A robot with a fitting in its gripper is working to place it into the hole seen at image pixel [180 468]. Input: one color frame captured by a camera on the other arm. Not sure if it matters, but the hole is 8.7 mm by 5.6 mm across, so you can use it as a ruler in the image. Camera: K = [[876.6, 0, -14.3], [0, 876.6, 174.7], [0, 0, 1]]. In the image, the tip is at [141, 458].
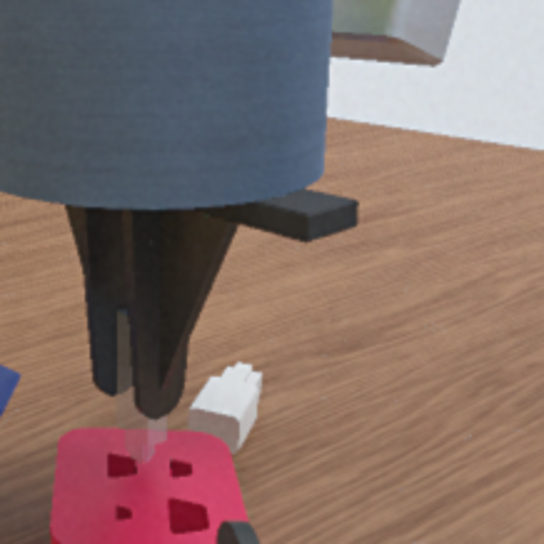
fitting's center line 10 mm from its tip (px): [141, 424]
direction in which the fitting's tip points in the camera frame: [0.04, 0.97, 0.23]
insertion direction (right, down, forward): [0.04, 0.97, 0.23]
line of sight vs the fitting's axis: 59 degrees
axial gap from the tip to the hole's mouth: 0.0023 m
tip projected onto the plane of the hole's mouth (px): [141, 466]
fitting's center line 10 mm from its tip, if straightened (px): [141, 424]

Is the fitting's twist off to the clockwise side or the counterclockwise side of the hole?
counterclockwise

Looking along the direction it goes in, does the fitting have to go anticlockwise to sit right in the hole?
No
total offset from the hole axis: 0.0104 m
